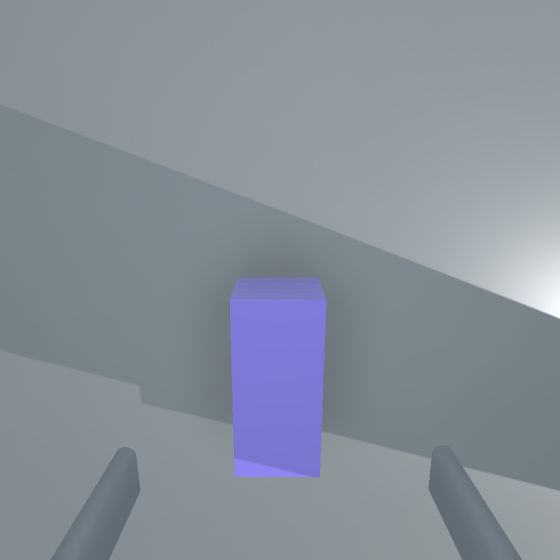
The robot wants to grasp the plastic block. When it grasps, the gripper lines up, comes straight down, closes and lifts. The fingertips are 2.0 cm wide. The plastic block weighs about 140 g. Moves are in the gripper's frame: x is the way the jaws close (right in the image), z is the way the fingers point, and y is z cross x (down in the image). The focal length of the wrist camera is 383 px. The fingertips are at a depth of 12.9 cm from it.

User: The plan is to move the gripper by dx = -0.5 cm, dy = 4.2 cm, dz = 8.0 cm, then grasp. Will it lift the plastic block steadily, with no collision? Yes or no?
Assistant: Yes

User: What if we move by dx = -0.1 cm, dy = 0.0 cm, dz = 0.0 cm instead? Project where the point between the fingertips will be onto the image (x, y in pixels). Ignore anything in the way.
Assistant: (280, 467)

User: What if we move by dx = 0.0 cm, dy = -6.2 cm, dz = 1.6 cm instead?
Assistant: (282, 278)

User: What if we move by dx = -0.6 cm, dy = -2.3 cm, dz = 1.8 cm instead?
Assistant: (265, 379)

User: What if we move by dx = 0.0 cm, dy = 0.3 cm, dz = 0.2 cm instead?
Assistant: (283, 472)

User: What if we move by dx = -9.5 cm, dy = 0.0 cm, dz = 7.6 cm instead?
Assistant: (104, 366)

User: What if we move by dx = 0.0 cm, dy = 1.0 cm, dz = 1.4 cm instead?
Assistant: (283, 464)
